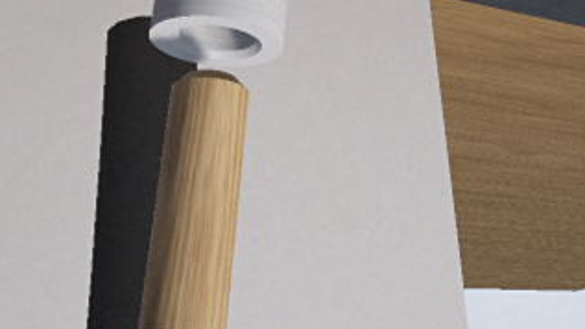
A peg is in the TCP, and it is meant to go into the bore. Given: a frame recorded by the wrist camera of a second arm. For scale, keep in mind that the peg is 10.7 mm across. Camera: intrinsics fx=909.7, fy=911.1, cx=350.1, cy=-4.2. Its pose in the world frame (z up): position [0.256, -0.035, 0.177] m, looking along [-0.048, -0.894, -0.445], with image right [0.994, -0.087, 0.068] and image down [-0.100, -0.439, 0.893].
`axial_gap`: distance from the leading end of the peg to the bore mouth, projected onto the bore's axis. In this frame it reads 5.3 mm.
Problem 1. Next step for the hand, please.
It's lined up and straight, so slide it straight in.
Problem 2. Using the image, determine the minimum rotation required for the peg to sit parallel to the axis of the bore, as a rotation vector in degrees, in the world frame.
[0, 0, 0]
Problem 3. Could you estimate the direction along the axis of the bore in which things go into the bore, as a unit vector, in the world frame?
[0.12, 0.01, -0.99]
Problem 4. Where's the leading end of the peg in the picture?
[212, 78]
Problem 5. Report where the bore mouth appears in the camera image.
[216, 43]
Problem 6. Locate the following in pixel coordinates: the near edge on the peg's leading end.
[213, 69]
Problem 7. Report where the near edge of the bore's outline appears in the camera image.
[218, 28]
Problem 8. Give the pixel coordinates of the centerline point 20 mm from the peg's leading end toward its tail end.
[195, 223]
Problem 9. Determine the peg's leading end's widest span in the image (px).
50
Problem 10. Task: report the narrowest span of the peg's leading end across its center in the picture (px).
17
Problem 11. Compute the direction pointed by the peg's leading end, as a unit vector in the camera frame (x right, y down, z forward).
[0.05, -0.90, 0.42]
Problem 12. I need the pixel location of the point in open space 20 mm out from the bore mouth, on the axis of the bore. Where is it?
[199, 183]
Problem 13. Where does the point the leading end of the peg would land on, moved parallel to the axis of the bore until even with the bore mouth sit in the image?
[216, 43]
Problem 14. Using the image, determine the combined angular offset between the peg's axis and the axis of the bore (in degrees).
0
